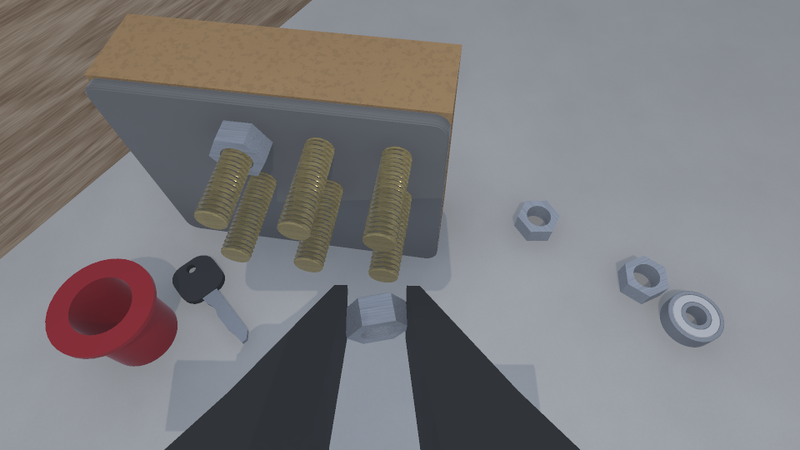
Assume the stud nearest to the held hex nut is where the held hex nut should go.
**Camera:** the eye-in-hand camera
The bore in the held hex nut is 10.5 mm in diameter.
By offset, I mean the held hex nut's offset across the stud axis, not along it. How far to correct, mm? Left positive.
-1.0 mm
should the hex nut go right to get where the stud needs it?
yes
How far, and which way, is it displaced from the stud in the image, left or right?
1.0 mm left
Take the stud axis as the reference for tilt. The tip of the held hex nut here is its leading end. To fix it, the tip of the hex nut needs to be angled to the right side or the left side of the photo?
It needs to be angled to the right side.
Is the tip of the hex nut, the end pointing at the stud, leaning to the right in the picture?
No
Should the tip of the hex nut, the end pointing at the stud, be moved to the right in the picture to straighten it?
Yes
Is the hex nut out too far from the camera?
No
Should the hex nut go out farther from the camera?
Yes
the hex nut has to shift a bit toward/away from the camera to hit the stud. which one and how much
away, 7.4 mm
